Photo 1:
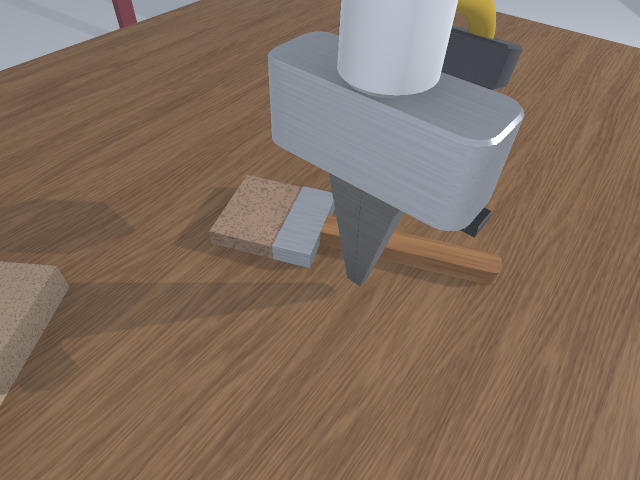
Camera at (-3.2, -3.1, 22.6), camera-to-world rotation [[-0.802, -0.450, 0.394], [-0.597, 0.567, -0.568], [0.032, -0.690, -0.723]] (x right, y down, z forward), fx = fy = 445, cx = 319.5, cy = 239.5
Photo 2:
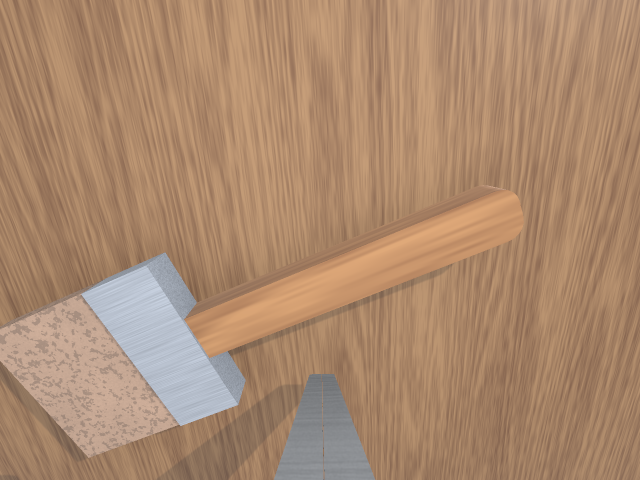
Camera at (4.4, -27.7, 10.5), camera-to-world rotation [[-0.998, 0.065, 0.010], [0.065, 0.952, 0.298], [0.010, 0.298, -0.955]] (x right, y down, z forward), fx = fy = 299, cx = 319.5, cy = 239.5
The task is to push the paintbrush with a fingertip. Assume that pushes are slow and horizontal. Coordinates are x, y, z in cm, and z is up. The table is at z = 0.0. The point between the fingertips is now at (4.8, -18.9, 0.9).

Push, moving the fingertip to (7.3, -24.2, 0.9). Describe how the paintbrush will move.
It slides, and turns counterclockwise by about 25° (seen from above).

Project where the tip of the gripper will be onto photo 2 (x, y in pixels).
(241, 259)
